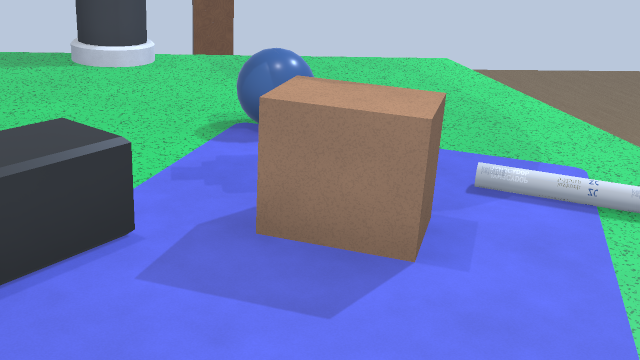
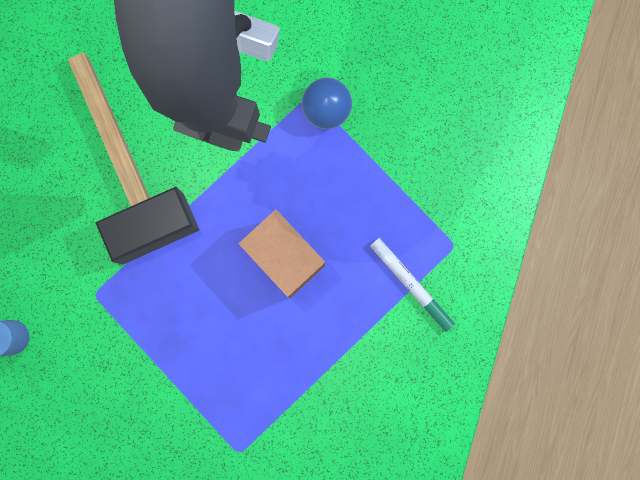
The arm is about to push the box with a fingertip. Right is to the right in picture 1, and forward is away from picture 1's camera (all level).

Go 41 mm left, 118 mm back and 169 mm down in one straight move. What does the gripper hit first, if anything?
The mallet
